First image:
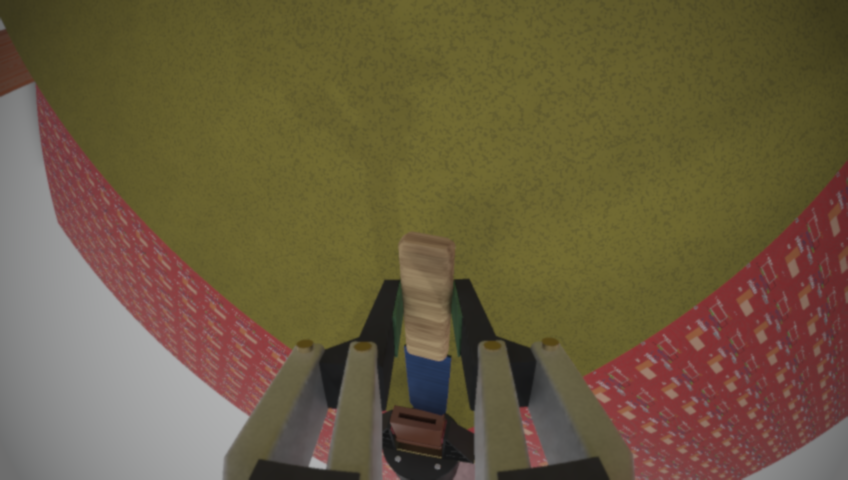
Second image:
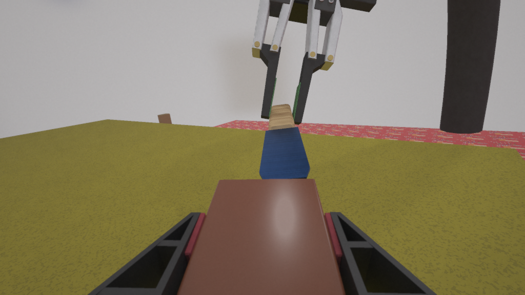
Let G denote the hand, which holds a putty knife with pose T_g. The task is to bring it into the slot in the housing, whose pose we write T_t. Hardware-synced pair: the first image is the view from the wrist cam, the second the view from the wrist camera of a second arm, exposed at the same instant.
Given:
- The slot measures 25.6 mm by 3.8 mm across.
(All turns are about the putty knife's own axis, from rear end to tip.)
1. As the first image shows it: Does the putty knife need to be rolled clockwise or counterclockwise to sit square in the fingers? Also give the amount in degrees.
counterclockwise, 18°

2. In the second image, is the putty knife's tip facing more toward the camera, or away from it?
toward

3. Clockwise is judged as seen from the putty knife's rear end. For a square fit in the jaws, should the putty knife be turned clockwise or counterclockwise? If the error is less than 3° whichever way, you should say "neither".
counterclockwise

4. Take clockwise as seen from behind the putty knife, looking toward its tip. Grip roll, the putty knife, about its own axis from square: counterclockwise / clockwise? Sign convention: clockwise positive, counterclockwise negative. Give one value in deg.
18
